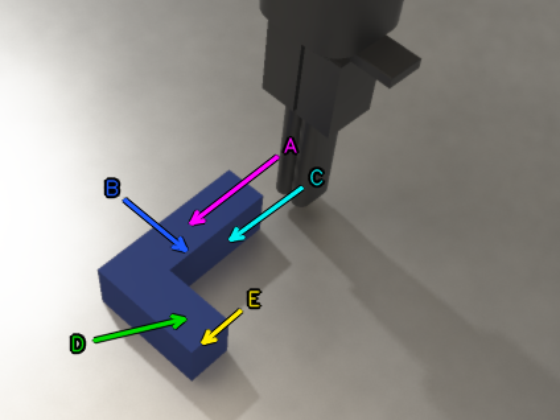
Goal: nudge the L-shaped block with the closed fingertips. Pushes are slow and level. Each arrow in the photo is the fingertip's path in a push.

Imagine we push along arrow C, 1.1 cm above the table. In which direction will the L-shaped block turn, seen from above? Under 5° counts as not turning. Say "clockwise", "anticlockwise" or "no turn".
no turn
